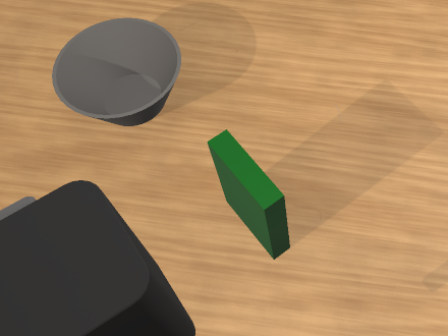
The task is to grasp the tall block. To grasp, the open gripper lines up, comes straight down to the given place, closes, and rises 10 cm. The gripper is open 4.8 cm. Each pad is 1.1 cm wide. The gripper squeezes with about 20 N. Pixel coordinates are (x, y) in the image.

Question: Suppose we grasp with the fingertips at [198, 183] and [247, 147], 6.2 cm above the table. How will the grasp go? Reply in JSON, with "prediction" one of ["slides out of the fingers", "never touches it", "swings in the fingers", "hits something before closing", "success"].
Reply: {"prediction": "success"}
